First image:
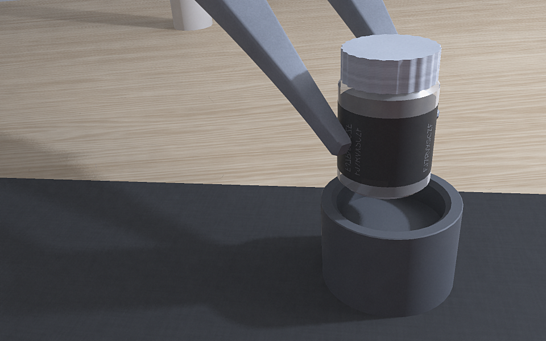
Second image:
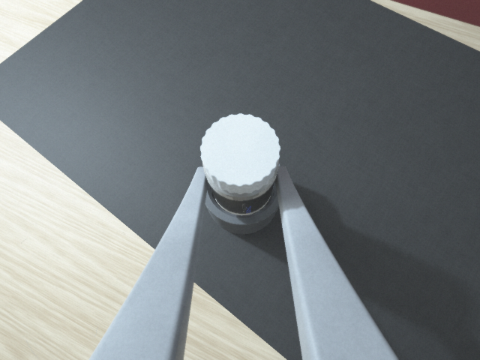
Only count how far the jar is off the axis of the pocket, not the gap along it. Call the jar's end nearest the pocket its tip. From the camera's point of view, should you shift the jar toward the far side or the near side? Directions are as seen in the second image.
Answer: The far side
